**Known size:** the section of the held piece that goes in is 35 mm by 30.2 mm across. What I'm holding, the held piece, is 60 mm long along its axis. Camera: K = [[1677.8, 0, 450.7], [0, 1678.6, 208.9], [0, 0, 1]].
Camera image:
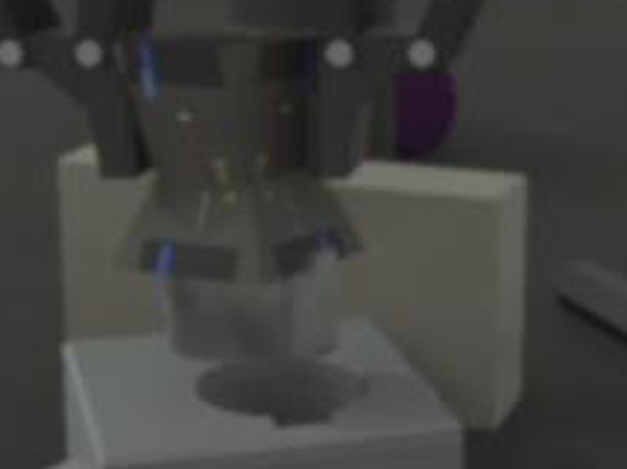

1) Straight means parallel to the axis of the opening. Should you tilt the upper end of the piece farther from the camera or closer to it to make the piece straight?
closer
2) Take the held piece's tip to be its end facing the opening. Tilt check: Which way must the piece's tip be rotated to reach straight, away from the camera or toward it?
The tip must be rotated 5° away from the camera.
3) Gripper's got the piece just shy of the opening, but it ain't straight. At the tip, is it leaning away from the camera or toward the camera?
Toward
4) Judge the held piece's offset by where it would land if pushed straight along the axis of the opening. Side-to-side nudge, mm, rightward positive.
7.7 mm
